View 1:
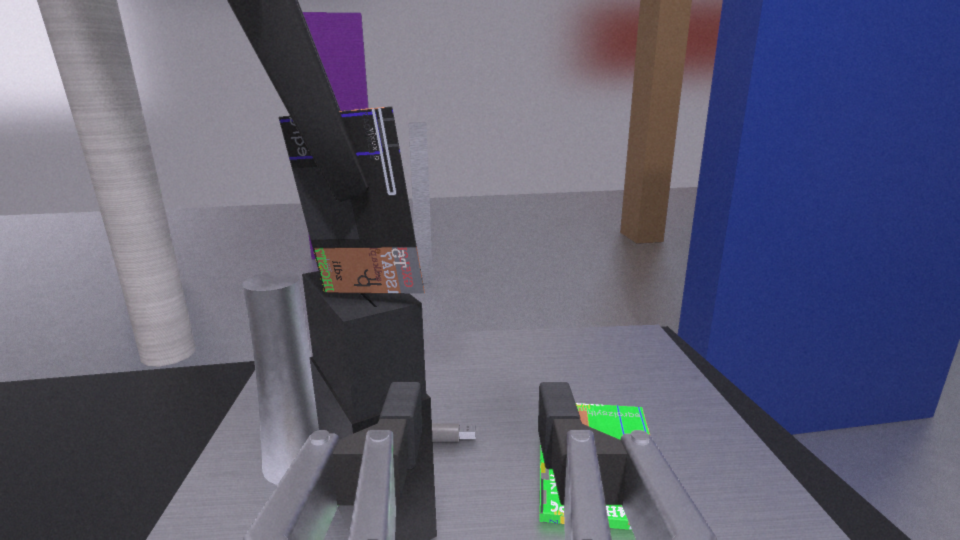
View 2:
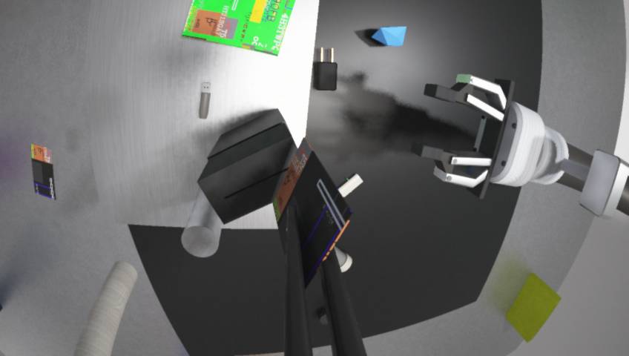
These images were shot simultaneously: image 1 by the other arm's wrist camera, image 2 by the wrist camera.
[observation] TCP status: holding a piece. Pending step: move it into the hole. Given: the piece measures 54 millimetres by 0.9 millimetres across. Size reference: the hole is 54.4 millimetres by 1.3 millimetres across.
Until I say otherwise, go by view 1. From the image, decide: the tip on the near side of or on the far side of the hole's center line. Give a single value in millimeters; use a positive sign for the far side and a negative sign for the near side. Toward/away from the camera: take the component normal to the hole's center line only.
-21.6

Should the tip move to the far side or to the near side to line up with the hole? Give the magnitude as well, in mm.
Far side, 21.6 mm

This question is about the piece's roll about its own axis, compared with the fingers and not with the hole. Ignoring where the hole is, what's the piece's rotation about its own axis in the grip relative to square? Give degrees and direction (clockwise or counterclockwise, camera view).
27.1° clockwise

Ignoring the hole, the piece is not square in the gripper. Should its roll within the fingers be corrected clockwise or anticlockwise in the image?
Anticlockwise

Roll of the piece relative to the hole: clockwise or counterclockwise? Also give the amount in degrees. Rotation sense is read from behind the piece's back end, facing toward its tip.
Counterclockwise, 43.5°

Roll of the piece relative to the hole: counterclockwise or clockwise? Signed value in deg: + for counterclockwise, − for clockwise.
43.5

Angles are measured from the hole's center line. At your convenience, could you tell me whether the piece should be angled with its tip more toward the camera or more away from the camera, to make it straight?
Toward

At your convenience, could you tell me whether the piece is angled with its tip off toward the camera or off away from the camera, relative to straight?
Away
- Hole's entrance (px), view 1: [357, 288]
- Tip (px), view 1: [373, 292]
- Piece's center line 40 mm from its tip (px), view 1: [356, 215]
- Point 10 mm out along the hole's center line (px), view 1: [355, 270]
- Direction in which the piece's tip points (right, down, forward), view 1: [0.11, 0.91, 0.40]
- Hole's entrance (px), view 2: [257, 182]
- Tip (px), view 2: [287, 171]
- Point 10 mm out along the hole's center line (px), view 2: [257, 188]
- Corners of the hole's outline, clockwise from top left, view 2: [225, 197], [290, 166], [291, 168], [226, 198]
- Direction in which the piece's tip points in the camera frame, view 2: [-0.25, -0.47, 0.85]
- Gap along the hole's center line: 5.6 mm
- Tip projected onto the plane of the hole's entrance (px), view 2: [286, 169]
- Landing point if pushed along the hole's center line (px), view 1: [374, 303]
